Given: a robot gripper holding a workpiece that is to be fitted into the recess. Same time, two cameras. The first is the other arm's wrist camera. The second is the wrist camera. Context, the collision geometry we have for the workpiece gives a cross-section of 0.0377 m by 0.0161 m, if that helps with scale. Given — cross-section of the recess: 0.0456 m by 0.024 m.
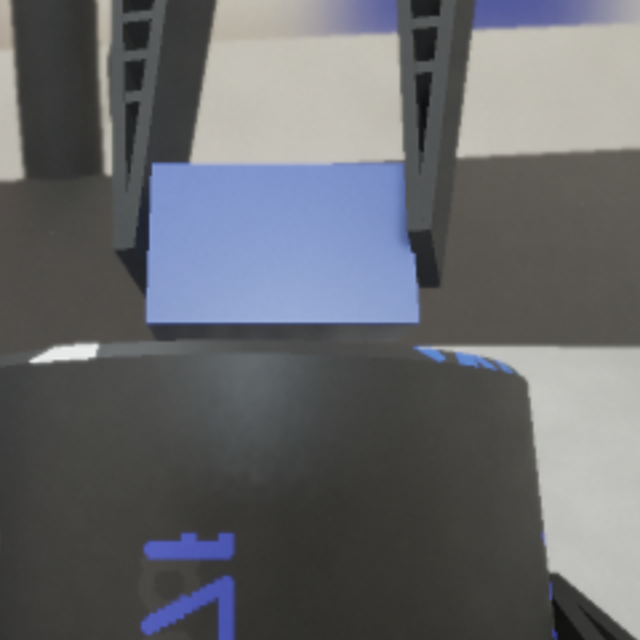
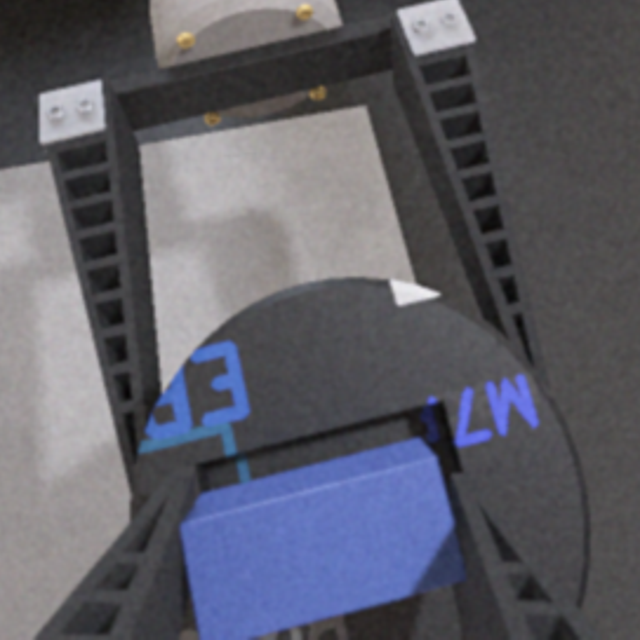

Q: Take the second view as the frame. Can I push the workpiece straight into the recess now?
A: Yes. It's lined up and straight, so guide it straight in.
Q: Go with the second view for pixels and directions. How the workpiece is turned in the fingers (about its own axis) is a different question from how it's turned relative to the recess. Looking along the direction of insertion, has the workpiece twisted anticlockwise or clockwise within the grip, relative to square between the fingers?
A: anticlockwise
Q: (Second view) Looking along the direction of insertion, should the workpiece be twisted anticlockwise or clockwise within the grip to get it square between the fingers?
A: clockwise
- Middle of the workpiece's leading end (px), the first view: (280,333)
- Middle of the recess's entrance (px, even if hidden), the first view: (262,376)
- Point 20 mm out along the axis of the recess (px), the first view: (261,239)
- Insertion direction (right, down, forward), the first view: [0.00, 0.93, -0.37]
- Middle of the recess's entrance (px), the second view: (336,503)
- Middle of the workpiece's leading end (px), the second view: (322,517)
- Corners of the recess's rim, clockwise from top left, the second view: (194,463), (444,399), (483,544), (222,614)
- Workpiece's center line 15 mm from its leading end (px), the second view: (322,538)
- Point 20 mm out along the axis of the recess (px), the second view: (338,529)
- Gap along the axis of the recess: 6 mm
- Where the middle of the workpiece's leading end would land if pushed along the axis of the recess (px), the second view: (322,509)
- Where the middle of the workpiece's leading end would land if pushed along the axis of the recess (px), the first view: (281,377)
